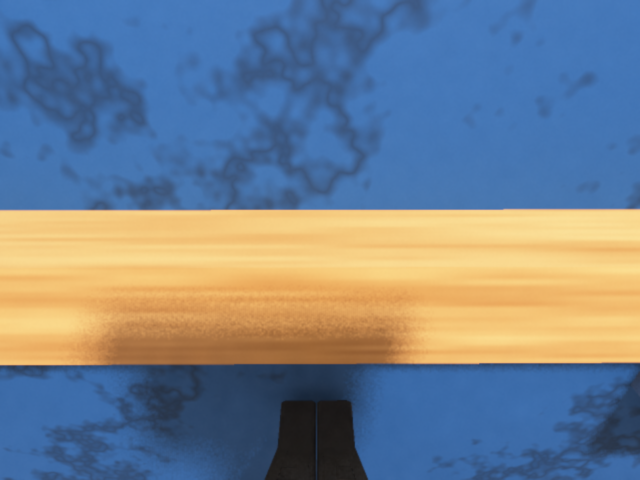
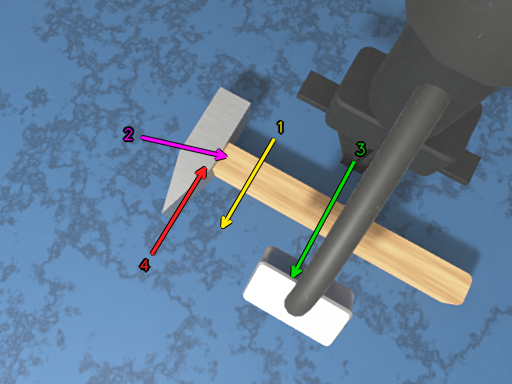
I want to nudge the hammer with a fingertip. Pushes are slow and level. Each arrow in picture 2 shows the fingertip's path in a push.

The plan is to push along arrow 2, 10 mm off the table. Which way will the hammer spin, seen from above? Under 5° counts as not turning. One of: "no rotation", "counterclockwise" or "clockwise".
no rotation

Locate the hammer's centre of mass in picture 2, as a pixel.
(223, 154)
